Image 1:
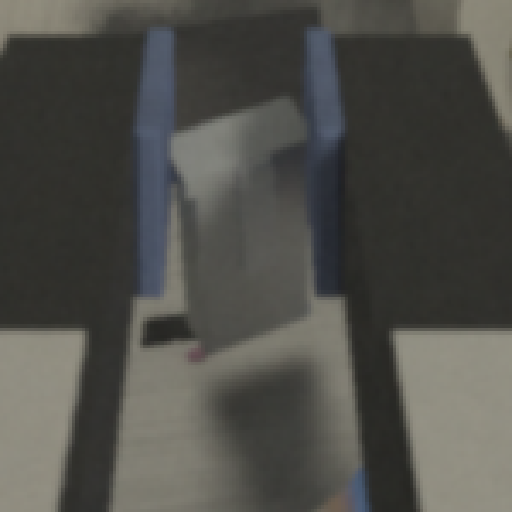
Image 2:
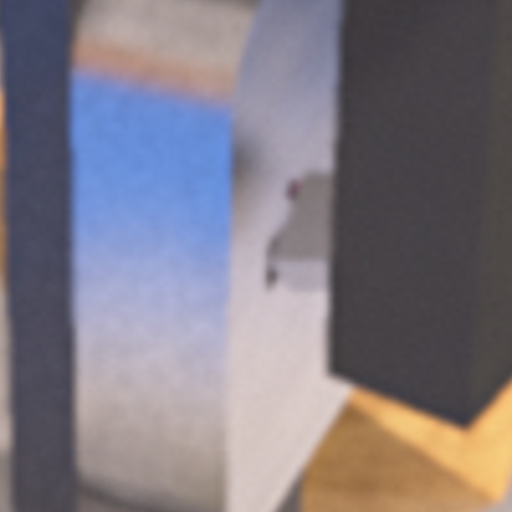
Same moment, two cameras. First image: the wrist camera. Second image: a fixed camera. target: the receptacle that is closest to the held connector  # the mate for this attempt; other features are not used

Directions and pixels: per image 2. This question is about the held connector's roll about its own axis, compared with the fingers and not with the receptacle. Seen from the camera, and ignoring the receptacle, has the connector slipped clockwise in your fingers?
No

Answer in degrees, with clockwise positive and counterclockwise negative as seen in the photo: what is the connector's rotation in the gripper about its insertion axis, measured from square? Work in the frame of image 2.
-24°
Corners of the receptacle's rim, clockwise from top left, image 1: (142,318), (256,301), (256,331), (139,349)
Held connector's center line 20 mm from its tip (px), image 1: (239,159)
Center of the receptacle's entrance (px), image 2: (290,237)
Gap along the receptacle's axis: 0.003 m
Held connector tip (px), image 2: (297,231)
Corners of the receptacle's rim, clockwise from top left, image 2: (313,181), (312,228), (266,295), (267,246)
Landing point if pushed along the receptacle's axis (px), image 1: (253,345)

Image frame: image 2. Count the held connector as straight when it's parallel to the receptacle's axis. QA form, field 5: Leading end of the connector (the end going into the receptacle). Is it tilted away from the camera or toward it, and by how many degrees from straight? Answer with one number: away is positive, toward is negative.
18°

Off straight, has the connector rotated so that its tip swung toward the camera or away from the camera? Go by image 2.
Away from the camera
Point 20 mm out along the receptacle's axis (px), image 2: (494,291)

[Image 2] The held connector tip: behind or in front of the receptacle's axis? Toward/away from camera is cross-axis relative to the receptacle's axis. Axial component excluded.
In front

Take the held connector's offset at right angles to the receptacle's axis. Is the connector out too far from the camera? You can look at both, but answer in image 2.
No
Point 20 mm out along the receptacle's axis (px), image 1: (164,129)
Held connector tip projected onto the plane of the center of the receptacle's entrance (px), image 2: (269,223)
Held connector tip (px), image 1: (248,318)

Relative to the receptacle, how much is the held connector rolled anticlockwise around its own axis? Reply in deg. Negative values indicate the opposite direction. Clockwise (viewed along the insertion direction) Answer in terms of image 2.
22

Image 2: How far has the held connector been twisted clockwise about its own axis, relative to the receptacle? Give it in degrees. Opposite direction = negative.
-22
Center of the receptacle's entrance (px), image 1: (198,325)

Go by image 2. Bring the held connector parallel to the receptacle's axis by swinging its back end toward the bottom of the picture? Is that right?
Yes

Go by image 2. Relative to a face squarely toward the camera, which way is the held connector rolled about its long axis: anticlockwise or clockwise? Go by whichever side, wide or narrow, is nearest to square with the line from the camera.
Clockwise

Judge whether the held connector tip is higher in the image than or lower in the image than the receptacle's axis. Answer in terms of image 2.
Higher

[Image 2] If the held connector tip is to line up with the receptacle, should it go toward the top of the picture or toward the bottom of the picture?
Down
